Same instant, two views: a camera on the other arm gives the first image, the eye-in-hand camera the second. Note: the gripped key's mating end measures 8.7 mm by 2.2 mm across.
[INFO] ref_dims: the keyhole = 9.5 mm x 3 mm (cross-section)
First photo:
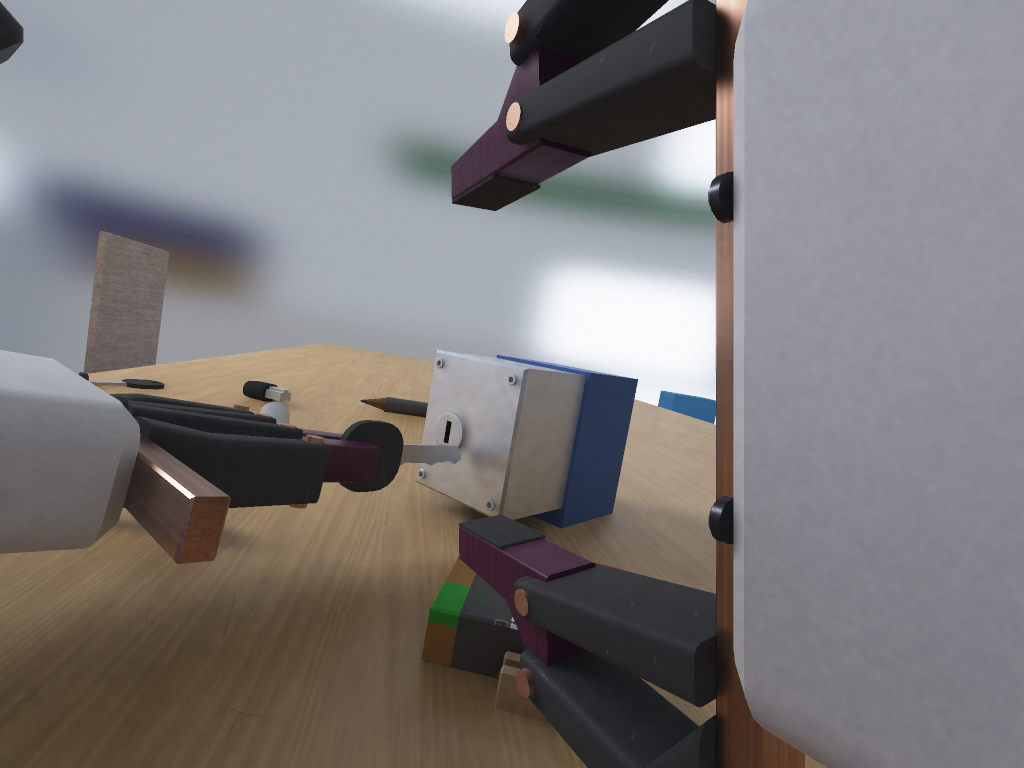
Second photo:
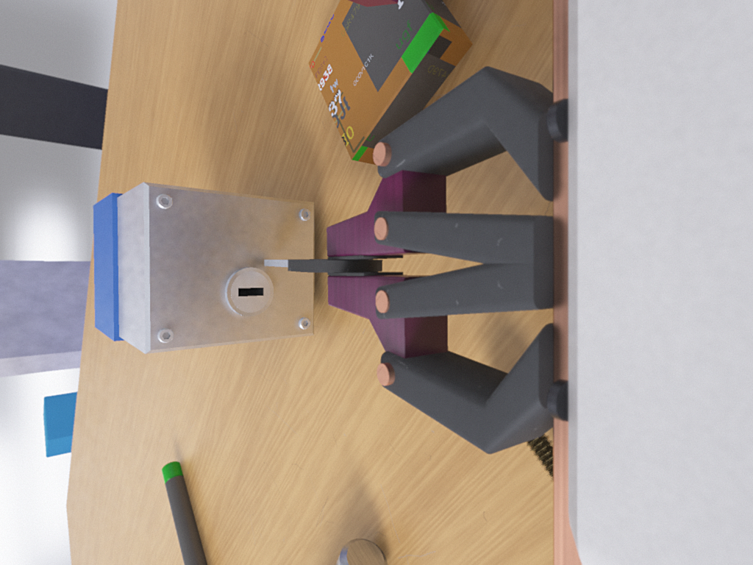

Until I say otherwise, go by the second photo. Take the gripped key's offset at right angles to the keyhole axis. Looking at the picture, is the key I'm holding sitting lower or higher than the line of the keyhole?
higher
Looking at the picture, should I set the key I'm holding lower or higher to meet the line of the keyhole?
lower
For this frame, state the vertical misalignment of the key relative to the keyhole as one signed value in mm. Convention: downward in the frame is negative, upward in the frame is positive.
+10.9 mm
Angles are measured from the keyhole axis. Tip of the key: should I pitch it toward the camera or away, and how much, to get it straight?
Toward, 3°
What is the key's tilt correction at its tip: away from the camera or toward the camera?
The tip needs 3° toward the camera.
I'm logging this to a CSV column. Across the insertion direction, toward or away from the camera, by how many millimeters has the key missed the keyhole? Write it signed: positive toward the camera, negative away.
-6.8
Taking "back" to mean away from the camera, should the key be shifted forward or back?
forward
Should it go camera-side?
Yes.
